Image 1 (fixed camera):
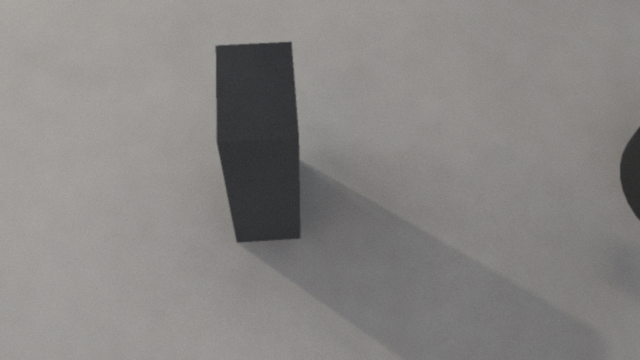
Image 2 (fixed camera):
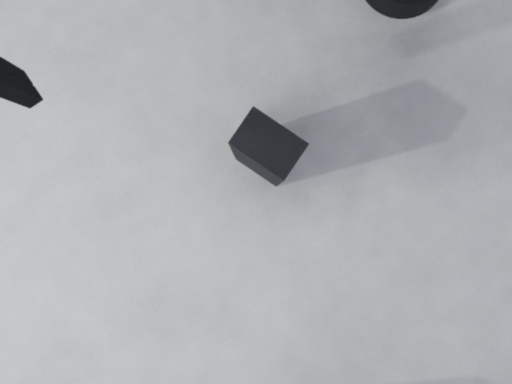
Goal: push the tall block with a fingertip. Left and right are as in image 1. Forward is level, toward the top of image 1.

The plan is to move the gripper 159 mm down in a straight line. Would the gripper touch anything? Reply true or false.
true
